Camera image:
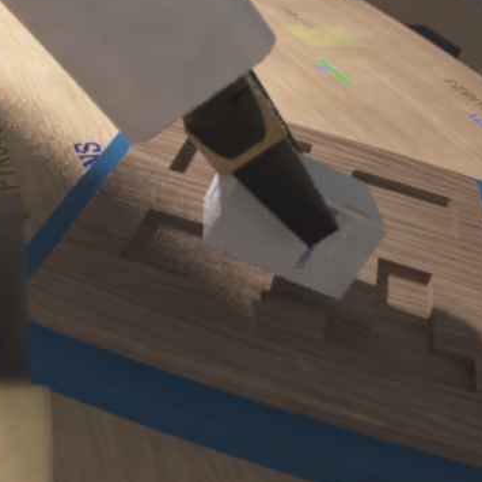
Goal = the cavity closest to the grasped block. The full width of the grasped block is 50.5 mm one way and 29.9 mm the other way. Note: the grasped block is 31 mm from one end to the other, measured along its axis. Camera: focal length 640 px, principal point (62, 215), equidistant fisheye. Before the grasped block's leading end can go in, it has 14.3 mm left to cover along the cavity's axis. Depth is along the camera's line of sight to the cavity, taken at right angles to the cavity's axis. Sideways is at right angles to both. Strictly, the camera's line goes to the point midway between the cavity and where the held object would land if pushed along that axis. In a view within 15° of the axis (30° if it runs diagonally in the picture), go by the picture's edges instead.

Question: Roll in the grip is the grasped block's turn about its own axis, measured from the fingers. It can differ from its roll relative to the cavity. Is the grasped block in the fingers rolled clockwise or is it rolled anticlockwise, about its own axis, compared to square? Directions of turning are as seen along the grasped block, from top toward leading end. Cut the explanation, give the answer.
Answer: Clockwise
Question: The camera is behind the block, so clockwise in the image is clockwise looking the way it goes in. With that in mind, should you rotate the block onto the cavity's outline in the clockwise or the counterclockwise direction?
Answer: Rotate it in the clockwise direction.
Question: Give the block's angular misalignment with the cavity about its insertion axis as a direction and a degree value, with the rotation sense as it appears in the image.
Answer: anticlockwise 12.5 deg
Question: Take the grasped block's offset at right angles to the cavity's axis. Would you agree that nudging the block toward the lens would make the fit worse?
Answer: Yes
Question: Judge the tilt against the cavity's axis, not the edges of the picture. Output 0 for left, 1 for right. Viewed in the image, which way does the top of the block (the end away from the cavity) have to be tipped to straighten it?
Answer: 0
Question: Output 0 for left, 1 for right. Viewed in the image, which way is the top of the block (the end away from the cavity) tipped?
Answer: 1
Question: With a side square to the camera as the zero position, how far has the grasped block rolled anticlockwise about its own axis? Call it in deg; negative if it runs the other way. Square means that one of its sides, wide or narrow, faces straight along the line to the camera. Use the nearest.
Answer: +20.6
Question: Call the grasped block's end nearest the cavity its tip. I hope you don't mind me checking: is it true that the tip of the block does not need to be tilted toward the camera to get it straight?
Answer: Yes
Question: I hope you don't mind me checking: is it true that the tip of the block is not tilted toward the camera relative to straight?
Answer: No
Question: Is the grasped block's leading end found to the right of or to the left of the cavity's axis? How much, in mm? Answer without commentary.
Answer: Right, 22 mm
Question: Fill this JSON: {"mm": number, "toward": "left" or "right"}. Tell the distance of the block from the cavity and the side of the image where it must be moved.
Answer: {"mm": 22, "toward": "left"}
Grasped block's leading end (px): (269, 249)
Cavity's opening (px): (204, 252)
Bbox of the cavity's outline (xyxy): [119, 208, 282, 303]
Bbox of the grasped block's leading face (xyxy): [204, 201, 335, 299]
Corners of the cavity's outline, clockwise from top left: (149, 208), (282, 247), (266, 303), (119, 257)
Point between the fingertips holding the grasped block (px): (309, 204)
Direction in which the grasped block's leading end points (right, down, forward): [-0.30, 0.78, 0.55]
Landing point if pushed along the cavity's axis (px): (260, 280)
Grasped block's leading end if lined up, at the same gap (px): (211, 220)
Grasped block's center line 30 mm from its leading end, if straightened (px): (290, 174)
